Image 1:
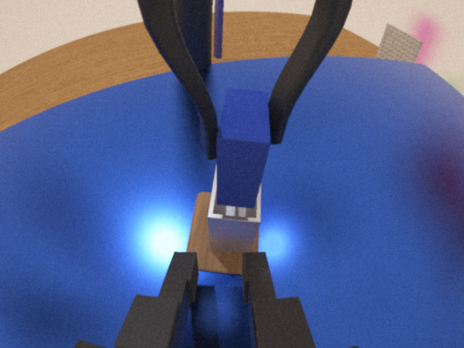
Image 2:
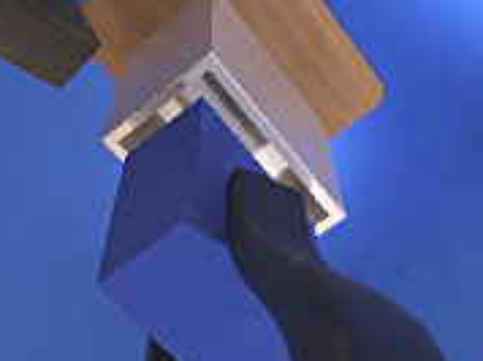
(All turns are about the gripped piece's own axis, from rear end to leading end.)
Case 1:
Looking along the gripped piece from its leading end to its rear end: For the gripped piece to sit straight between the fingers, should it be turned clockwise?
Yes
